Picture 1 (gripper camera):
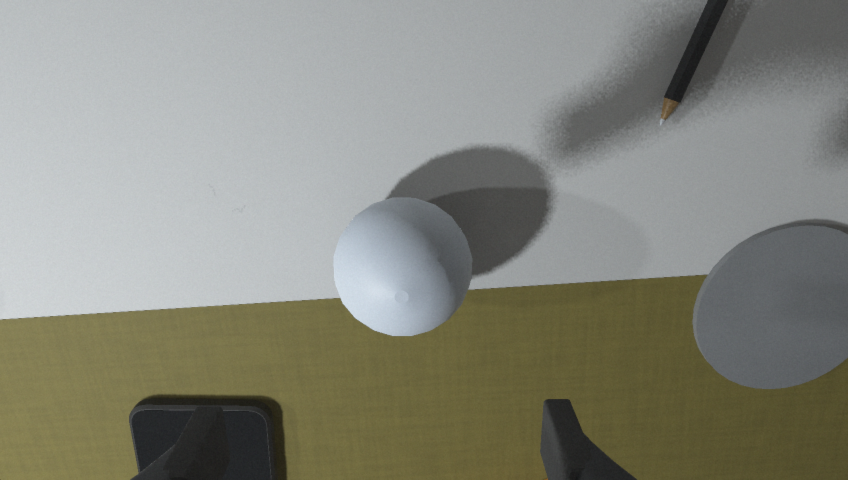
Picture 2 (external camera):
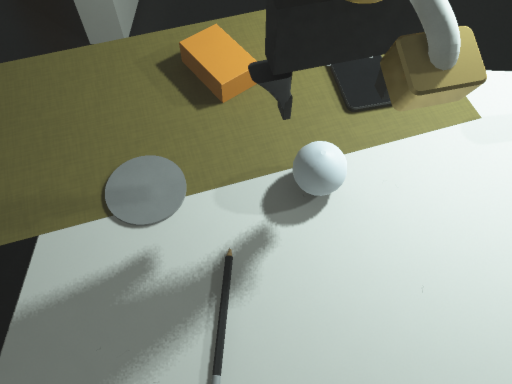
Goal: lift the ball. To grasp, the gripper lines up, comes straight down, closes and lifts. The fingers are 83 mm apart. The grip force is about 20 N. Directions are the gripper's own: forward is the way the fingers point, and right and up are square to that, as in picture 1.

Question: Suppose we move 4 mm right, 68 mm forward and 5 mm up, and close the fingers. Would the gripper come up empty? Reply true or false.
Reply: true

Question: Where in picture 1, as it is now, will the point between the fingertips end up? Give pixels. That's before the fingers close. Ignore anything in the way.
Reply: (404, 297)
